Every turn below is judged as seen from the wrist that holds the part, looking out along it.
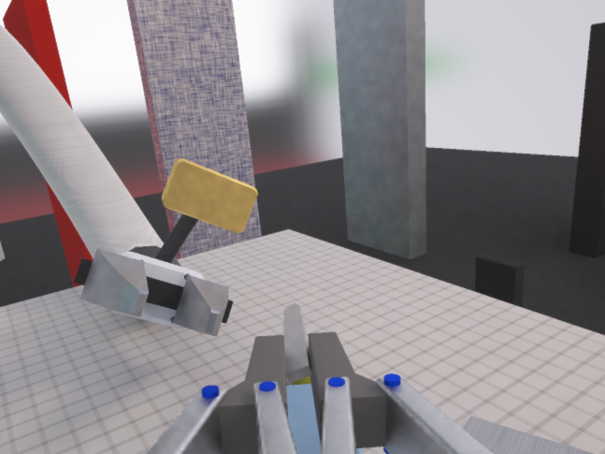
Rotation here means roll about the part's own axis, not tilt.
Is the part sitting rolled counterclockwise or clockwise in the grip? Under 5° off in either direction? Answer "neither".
Counterclockwise
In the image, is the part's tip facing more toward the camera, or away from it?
Away
